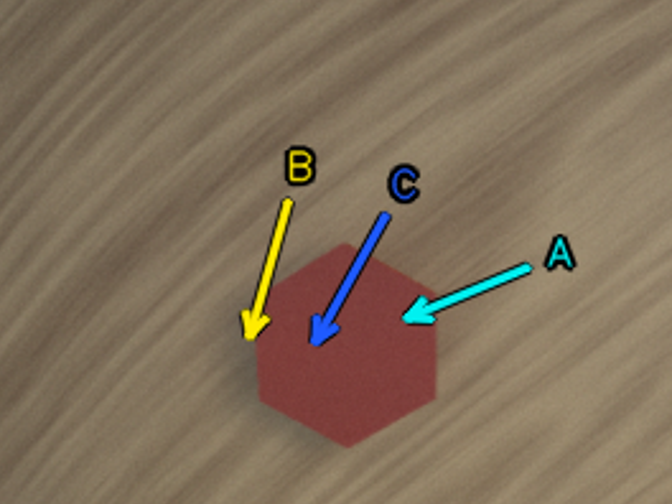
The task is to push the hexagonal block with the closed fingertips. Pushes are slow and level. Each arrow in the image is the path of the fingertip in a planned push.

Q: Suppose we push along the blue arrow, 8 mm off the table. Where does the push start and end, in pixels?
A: From (385, 216) to (315, 340)

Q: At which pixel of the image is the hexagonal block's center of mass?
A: (346, 345)

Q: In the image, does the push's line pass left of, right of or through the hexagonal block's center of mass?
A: Left of it

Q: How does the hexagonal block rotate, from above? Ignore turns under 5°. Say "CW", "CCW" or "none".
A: CCW
